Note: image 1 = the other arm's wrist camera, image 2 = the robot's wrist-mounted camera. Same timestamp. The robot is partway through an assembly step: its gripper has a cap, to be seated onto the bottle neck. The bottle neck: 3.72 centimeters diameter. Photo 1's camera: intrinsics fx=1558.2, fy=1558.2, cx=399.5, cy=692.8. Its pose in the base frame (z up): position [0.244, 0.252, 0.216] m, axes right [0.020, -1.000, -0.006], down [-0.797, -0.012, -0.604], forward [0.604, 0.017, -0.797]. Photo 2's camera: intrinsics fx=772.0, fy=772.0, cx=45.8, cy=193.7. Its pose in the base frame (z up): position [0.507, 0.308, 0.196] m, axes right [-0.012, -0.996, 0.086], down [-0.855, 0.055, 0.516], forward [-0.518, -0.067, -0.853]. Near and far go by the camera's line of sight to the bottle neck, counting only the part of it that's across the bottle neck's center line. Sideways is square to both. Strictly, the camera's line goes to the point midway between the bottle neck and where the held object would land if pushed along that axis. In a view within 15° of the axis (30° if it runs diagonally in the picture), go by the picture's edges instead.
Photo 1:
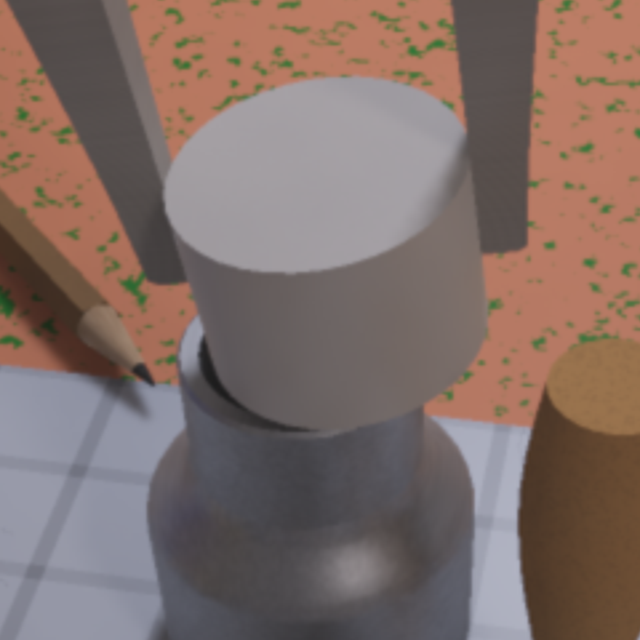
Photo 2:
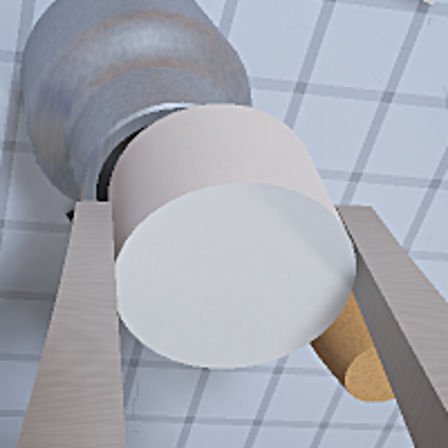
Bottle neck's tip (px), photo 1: x=300, y=349
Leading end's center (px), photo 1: x=349, y=329
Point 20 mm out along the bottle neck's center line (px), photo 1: x=291, y=236
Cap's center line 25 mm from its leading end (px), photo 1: x=319, y=188
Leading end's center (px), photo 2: x=210, y=194
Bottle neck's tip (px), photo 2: x=169, y=186
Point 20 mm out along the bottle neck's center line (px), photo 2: x=193, y=241
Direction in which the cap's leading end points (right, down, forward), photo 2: [0.04, -0.55, 0.84]
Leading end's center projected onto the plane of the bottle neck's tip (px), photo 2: x=205, y=185
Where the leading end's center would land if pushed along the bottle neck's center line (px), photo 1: x=350, y=349

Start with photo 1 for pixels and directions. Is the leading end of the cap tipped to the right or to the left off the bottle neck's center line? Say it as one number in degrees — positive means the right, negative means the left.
7

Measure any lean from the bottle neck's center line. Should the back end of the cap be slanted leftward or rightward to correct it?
It should be slanted rightward.

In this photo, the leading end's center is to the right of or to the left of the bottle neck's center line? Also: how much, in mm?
Right, 7 mm

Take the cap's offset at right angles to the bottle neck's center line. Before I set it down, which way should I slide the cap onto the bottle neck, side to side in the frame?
Left

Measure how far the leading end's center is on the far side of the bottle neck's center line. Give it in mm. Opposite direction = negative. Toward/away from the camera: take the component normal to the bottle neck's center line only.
-1

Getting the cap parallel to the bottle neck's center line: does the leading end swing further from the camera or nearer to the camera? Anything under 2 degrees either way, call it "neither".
neither

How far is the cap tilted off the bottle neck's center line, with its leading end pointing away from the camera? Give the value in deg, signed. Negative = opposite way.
1
